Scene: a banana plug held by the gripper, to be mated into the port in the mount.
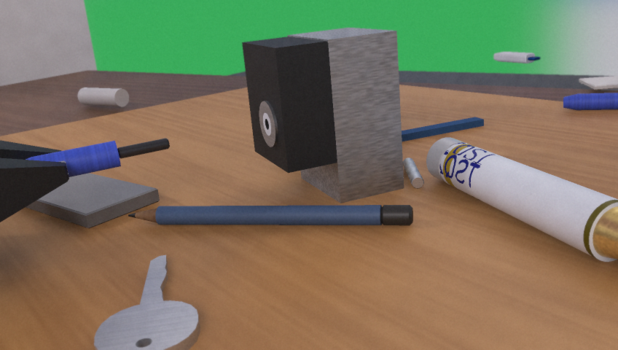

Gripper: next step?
It's lined up and straight, so push it straight in.
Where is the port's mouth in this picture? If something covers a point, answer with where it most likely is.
(267, 124)
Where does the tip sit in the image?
(168, 143)
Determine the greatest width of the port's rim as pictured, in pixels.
11 px
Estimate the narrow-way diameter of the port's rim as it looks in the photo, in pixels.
3 px
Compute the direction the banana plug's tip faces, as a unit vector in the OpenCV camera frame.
[0.92, -0.22, 0.33]
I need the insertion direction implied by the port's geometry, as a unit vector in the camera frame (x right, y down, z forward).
[0.91, -0.19, 0.36]
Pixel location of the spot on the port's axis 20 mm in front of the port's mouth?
(216, 133)
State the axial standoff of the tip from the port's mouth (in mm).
38 mm
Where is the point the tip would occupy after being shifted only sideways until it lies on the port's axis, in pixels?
(168, 141)
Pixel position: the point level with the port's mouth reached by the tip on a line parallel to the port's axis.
(267, 125)
